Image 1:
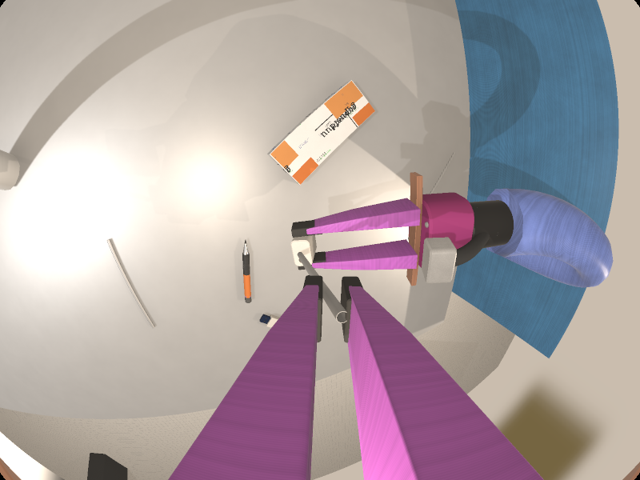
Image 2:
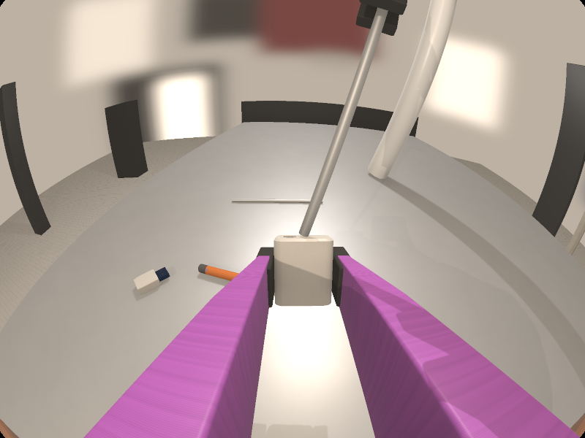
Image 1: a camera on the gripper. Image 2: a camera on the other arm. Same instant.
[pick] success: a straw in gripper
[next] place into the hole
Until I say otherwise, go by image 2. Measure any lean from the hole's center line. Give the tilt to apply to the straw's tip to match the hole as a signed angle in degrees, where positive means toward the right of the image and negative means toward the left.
+18.1°

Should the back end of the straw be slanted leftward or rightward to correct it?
It should be slanted leftward.

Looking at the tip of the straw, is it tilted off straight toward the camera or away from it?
Away

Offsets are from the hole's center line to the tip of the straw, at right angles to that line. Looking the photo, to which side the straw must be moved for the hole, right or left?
Left
